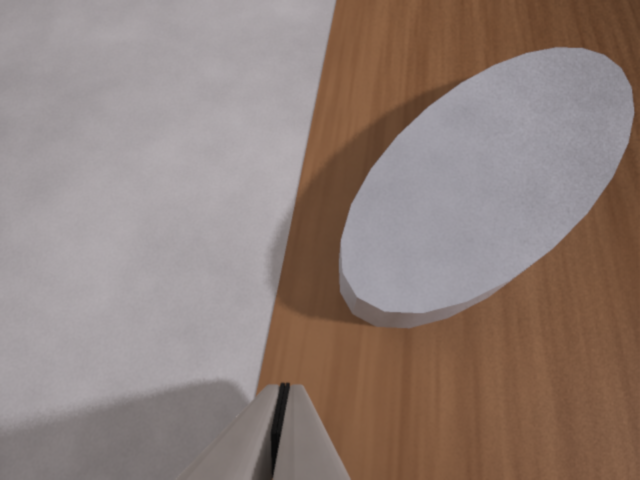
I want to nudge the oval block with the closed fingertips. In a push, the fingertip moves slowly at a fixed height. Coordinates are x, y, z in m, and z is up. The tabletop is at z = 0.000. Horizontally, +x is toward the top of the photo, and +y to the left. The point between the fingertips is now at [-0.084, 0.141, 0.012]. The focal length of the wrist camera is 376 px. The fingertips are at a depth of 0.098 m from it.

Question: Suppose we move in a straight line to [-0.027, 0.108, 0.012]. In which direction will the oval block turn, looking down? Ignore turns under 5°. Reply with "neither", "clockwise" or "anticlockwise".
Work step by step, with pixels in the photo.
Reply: The push goes from [285, 401] to [392, 212].
In the photo, it goes mostly up.
The center of mass is at [491, 171]. Projected to the push's height, it's at [494, 166].
The push's line passes left of the center of mass.
Pushing up, left of the center of mass, turns it clockwise.
Answer: clockwise
